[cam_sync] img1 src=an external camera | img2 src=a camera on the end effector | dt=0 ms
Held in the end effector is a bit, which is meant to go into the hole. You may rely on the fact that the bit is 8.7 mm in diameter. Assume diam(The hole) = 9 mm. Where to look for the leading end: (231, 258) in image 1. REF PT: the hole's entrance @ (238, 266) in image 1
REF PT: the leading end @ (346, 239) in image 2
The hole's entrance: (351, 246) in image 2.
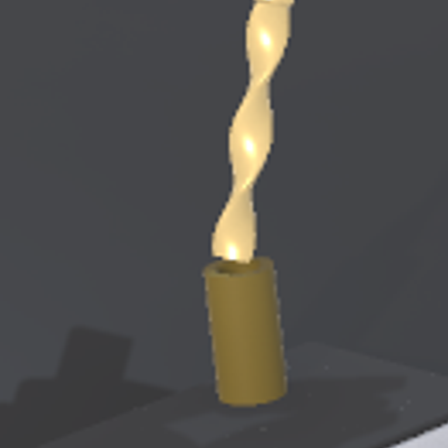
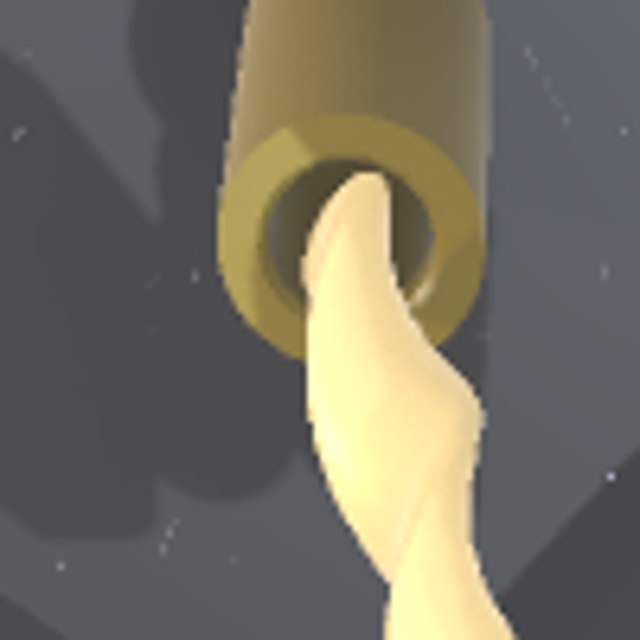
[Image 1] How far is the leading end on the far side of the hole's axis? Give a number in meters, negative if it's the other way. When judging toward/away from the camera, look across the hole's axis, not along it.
0.000
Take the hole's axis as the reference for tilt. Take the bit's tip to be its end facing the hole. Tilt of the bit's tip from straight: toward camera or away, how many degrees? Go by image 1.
Toward, 9°
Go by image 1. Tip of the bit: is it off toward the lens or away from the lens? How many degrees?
Toward the lens, 9°
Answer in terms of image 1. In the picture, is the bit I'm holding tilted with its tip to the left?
Yes
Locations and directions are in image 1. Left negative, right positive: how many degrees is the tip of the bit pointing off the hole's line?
-16°
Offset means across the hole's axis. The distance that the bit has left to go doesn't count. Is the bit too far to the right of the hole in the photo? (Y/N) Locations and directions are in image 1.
N
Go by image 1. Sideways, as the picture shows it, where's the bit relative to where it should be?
Too far left
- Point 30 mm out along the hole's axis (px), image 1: (222, 124)
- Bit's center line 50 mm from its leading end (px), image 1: (270, 17)
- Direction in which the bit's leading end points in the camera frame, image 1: [-0.16, 0.99, -0.03]
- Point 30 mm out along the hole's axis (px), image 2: (328, 522)
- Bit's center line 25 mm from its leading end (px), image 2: (437, 564)
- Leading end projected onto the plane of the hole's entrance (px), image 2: (348, 223)
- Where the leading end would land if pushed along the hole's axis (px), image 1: (232, 267)
